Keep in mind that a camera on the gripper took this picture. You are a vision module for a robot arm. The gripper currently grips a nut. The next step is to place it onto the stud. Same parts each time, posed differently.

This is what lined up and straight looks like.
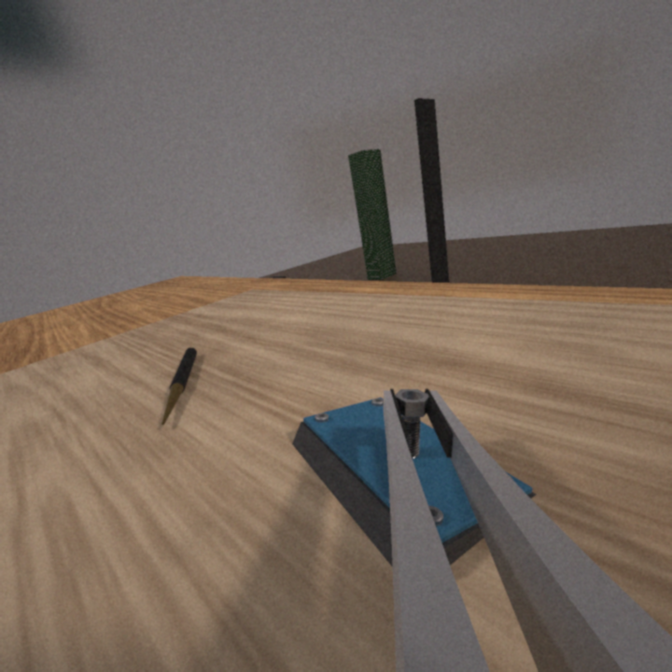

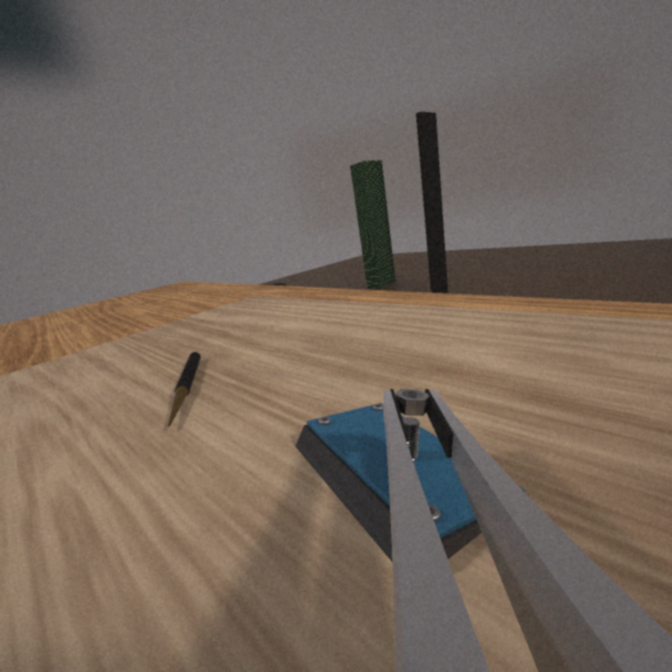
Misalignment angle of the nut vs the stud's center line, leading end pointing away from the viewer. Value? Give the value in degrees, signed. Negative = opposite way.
-2.1

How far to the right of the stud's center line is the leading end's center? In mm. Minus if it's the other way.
0
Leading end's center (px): (411, 409)
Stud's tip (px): (410, 420)
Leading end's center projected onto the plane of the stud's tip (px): (410, 428)
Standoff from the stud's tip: 6 mm

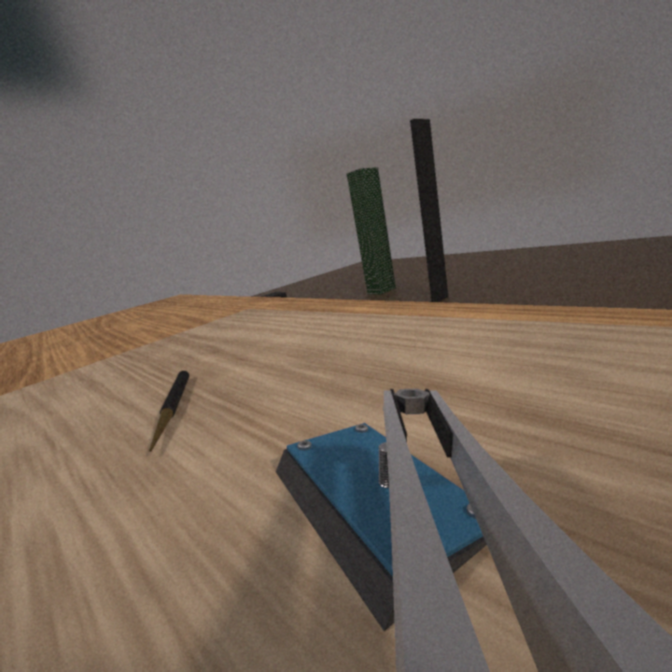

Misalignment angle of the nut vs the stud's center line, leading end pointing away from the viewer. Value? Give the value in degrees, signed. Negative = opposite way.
-3.4

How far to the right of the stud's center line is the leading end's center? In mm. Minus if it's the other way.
7
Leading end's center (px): (411, 409)
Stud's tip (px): (387, 446)
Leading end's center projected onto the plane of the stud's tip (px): (411, 445)
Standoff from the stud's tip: 13 mm

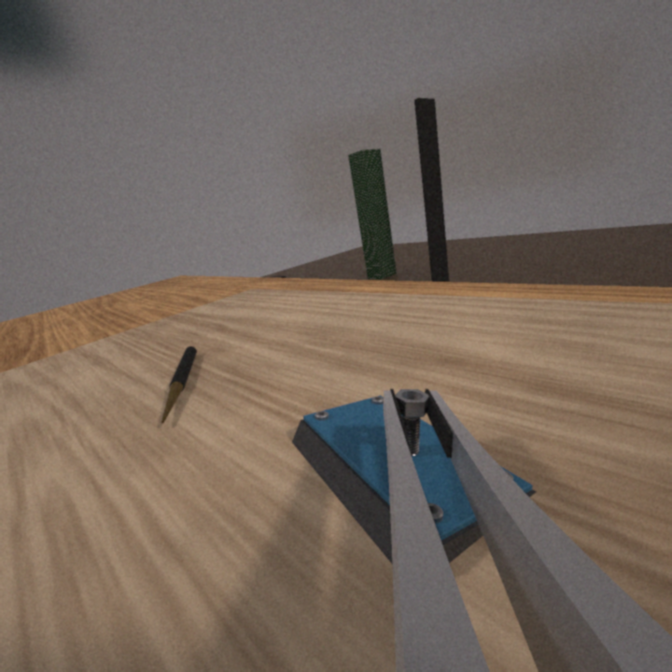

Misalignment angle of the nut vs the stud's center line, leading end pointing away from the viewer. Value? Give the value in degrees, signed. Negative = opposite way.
0.0

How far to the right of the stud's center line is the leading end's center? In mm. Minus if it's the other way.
0
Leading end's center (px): (411, 410)
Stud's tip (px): (411, 414)
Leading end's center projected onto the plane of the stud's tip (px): (411, 414)
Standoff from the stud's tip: 1 mm

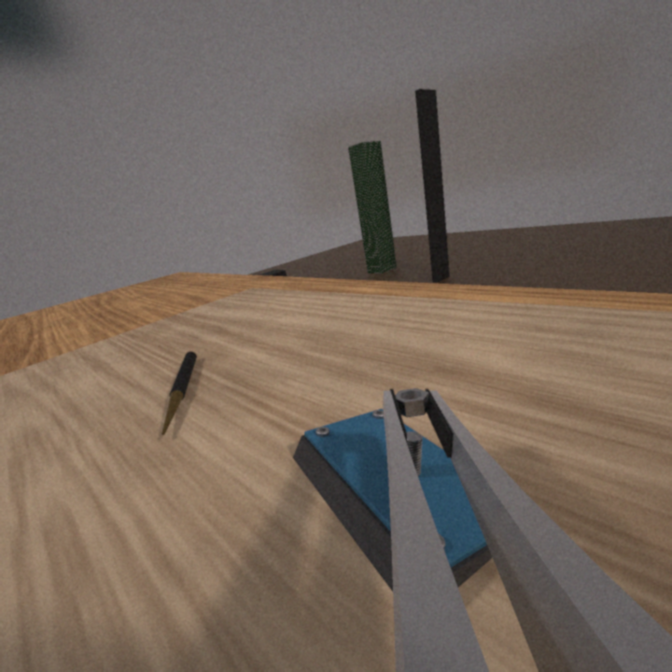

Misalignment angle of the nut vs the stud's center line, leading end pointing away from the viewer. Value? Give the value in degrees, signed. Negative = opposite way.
-1.3

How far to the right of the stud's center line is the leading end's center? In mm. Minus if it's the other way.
0
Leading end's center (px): (412, 410)
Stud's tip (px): (412, 436)
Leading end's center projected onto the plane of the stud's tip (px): (411, 432)
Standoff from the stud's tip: 8 mm

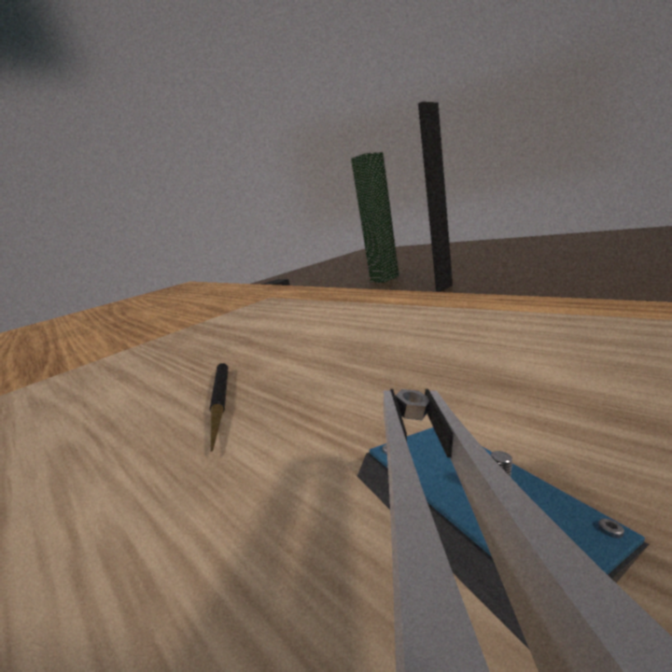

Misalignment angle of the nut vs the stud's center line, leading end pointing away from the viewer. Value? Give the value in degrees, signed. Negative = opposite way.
2.7

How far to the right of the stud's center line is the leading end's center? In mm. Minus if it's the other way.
-27
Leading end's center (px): (410, 411)
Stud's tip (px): (501, 455)
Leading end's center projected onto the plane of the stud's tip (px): (409, 441)
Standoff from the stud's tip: 11 mm

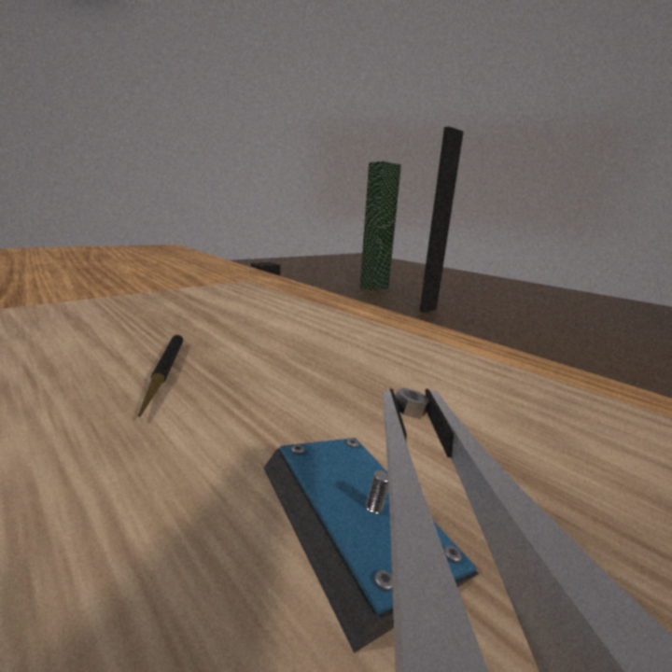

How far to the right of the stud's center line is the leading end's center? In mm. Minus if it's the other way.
2
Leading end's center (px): (408, 410)
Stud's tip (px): (383, 475)
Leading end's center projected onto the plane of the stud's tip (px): (388, 479)
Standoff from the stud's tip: 26 mm

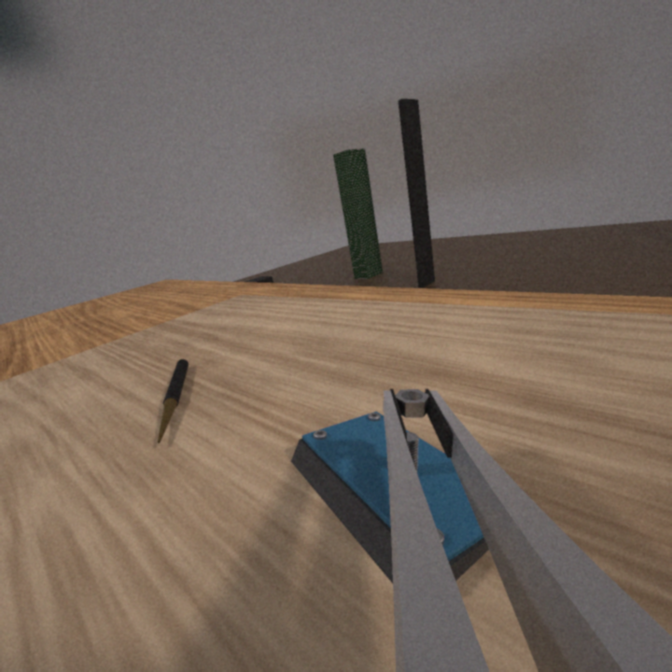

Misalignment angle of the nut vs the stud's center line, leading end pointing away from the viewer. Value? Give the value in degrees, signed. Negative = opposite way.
0.8

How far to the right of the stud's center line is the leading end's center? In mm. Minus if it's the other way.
0
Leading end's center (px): (411, 410)
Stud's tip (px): (409, 436)
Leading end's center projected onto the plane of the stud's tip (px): (410, 438)
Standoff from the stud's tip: 10 mm
